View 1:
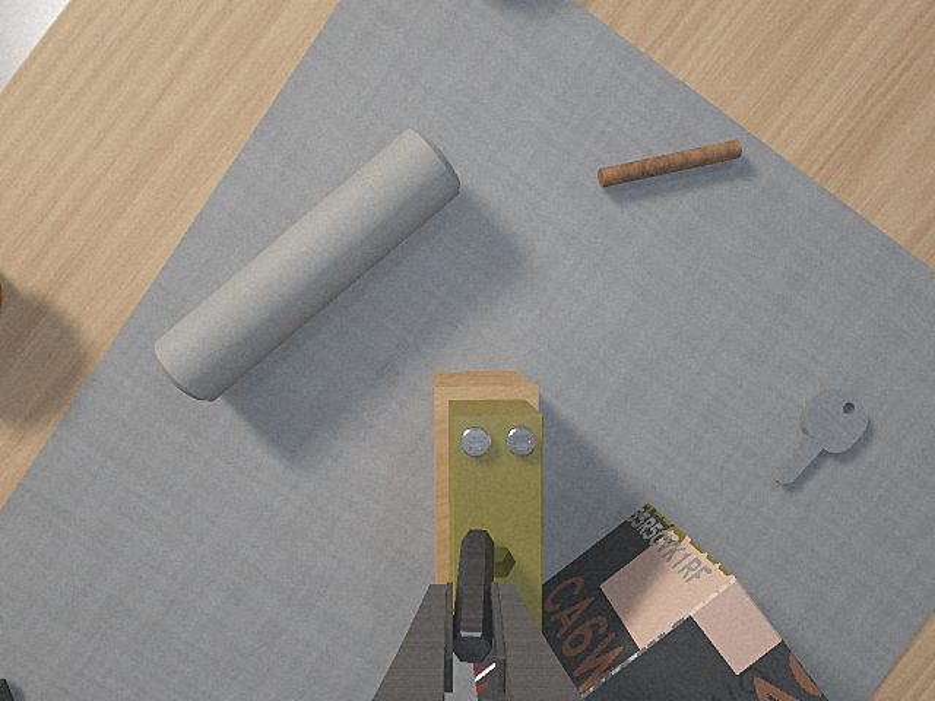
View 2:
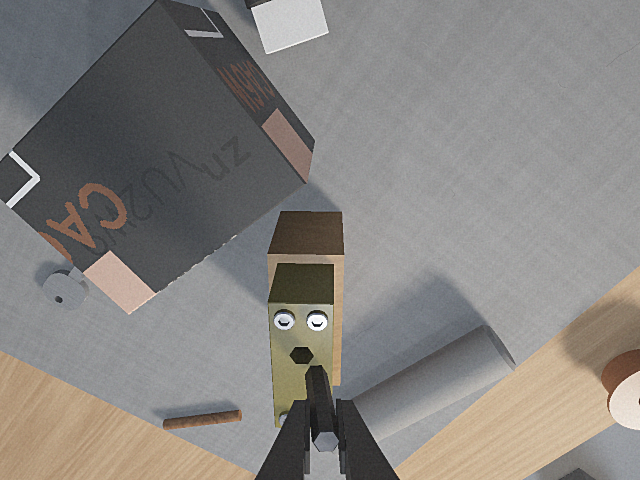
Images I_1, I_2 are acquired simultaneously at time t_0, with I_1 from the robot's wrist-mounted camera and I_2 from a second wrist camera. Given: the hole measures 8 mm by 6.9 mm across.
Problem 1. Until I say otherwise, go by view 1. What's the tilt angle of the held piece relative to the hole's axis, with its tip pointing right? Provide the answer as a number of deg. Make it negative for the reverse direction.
10
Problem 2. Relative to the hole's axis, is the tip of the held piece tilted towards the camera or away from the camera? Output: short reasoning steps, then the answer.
Tip at (477, 541)
30 mm back along its center line: (471, 641)
If it were straight, that would be at (492, 606)
The difference has a component of 30.7 px away from the camera
At about 5.66 px/mm, that's 30.7 / 5.66 = 5.4 mm
Its back end leans asin(5.4 / 30) = 10° that way, so its tip points towards the camera
Answer: Towards
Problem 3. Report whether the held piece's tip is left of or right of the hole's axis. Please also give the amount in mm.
3.1 mm left
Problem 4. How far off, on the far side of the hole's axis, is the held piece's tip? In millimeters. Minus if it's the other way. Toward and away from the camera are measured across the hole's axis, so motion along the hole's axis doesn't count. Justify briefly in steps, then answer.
View 1: tip at (477, 541), hole at (498, 562)
View 2: tip at (315, 373), hole at (301, 355)
Let g be the gap along the axis, d the offset away from view 1's camera, and s the offset to the right in view 1
s ≈ -3.1 mm
In view 1 it looks -5.4 mm out along the axis: 0.4 g + 0.92 d + 0.02 s = -5.4
In view 2 it looks 5.1 mm out along the axis: 0.65 g - 0.72 d + 0.25 s = 5.1
Solving: g = 1.8 mm, d = -6.6 mm
Answer: -6.6
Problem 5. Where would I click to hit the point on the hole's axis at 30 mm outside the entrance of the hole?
(518, 632)
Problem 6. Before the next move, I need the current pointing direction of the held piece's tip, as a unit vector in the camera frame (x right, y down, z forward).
[0.07, -0.28, 0.96]
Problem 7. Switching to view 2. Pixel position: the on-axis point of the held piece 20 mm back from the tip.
(321, 412)
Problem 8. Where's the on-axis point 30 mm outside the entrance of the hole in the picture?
(293, 435)
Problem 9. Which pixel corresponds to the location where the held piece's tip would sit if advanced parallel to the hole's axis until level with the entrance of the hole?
(316, 369)
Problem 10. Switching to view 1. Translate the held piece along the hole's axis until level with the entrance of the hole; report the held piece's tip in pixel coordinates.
(477, 538)
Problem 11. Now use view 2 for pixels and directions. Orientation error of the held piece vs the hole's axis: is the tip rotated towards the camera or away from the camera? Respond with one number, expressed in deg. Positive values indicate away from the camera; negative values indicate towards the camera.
13
